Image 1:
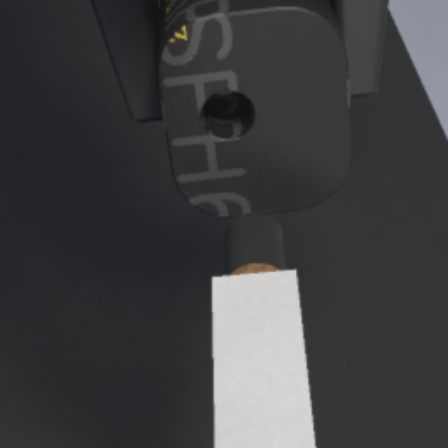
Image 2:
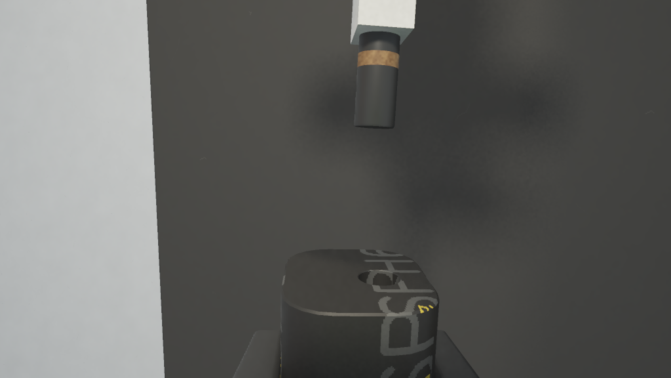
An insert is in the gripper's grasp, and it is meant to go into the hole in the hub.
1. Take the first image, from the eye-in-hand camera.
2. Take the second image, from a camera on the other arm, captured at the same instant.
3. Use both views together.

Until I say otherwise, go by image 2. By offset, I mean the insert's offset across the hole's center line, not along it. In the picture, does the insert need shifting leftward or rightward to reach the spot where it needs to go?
It needs shifting rightward.
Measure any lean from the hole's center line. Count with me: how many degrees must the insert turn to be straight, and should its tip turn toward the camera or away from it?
6 degrees, away from the camera.
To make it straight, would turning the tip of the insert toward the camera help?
No
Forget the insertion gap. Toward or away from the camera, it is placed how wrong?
Too far away from the camera
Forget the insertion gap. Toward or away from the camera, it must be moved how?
Toward the camera
